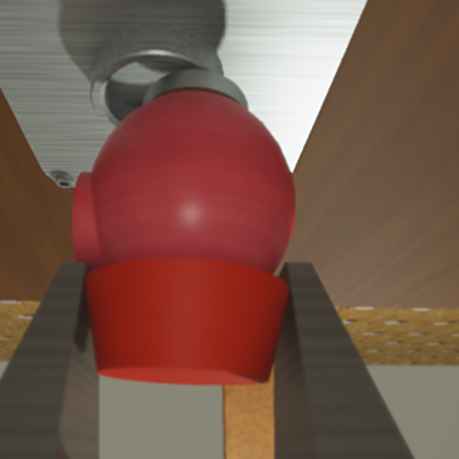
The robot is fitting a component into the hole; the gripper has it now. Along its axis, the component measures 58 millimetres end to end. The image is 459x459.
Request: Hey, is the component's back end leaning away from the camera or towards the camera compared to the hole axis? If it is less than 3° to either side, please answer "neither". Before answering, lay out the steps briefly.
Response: Tip at (195, 106)
50 mm back along its center line: (185, 336)
If it were straight, that would be at (197, 335)
The difference has a component of 1.7 px away from the camera
At about 1.12 px/mm, that's 1.7 / 1.12 = 1.5 mm
Its back end leans asin(1.5 / 50) = 2° that way, so its tip points towards the camera
Final answer: neither
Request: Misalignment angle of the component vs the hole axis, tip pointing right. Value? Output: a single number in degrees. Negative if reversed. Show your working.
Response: Tip at (195, 106)
50 mm back along its center line: (185, 336)
If it were straight, that would be at (197, 335)
The difference has a component of 11.7 px left
At about 5.34 px/mm, that's 11.7 / 5.34 = 2.2 mm
Its back end leans asin(2.2 / 50) = 3° that way, so its tip points right
Final answer: 3
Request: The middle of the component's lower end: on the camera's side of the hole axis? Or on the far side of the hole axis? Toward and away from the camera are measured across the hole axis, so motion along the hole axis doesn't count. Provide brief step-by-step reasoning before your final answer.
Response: Tip at (195, 106), hole at (157, 105)
Gap along the axis ≈ 0.7 mm
Pushed straight in, it lands at (195, 103)
Its miss has a component of 2.4 px towards the camera
Scale that way ≈ 3.22 px/mm
Offset = 2.4 / 3.22 = 0.7 mm
Final answer: camera's side
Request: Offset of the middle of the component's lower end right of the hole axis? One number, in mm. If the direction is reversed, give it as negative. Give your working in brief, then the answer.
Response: Tip at (195, 106), hole at (157, 105)
Gap along the axis ≈ 0.7 mm
Pushed straight in, it lands at (195, 103)
Its miss has a component of 38.1 px right
Scale that way ≈ 4.67 px/mm
Offset = 38.1 / 4.67 = 8.2 mm
Final answer: 8.2
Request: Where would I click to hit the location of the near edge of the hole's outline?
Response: (155, 64)
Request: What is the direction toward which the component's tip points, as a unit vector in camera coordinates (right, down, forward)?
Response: [0.04, -0.97, 0.23]
